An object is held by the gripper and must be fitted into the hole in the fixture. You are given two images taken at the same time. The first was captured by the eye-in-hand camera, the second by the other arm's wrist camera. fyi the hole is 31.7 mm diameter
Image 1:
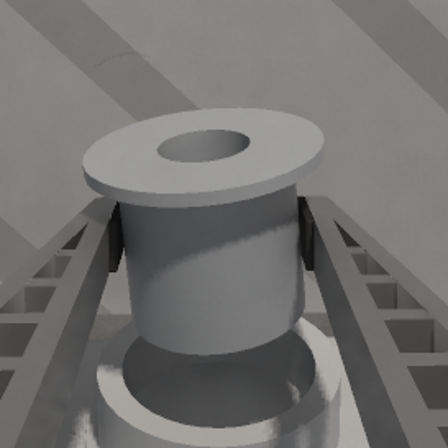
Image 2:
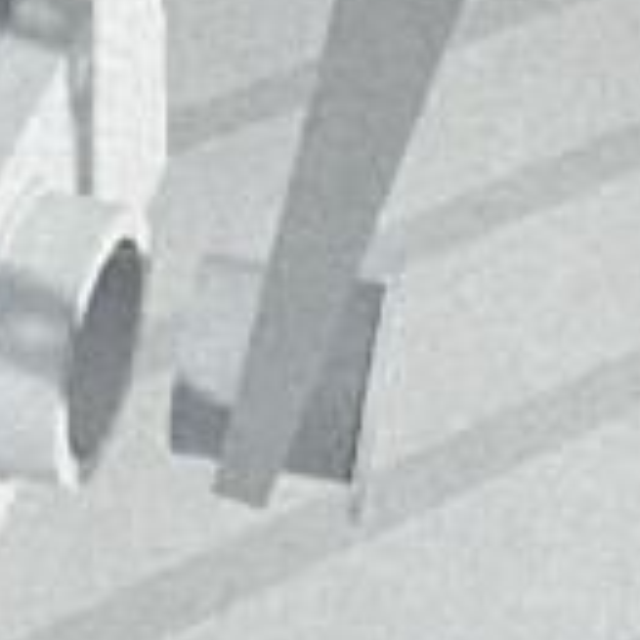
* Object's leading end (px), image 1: (218, 305)
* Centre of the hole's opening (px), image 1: (219, 363)
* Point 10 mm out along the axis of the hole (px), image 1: (219, 307)
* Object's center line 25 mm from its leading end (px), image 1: (204, 154)
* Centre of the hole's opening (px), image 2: (105, 349)
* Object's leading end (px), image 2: (190, 353)
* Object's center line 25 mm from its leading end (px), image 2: (373, 385)
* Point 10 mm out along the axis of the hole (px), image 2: (175, 364)
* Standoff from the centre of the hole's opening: 12 mm
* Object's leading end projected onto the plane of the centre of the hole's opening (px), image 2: (104, 334)
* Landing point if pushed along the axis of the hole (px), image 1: (218, 374)

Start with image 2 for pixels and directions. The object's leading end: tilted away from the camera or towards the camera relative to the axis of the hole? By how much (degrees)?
Towards, 5°

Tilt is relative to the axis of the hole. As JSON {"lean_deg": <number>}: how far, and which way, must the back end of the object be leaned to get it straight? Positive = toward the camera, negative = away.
{"lean_deg": 5}

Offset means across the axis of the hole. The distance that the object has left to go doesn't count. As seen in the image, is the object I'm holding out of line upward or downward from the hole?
upward

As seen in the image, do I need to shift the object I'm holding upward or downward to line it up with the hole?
downward

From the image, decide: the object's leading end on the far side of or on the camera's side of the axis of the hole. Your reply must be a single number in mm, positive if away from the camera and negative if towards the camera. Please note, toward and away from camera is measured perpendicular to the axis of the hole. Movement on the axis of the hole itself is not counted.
-2

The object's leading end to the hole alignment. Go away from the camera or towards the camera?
Away
